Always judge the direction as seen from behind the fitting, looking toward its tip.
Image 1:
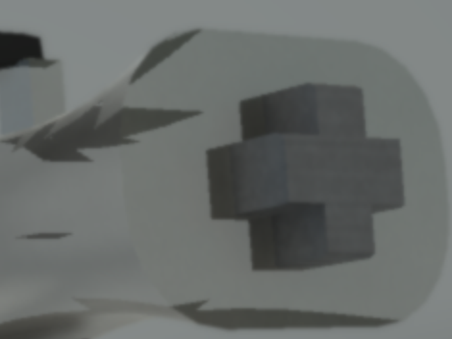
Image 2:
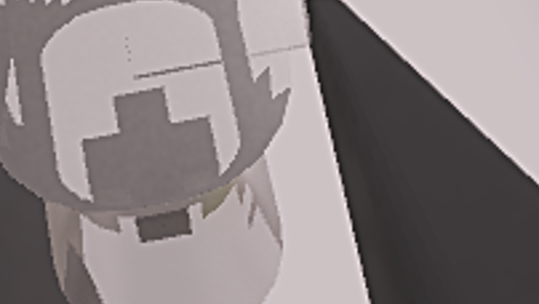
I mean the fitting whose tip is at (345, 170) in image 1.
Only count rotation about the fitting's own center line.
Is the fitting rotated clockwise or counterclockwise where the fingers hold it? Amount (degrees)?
counterclockwise, 9°
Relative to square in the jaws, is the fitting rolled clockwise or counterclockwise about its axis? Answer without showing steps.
counterclockwise
